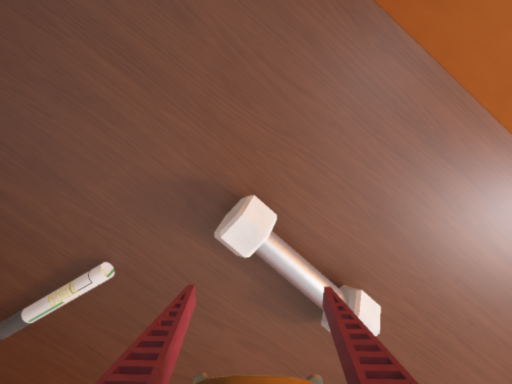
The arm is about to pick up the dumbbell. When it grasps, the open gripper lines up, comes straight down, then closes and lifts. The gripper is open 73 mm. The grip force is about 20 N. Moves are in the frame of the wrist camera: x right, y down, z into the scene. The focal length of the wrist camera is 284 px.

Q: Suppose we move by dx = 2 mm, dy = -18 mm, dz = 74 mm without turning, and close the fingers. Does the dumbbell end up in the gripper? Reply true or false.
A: false
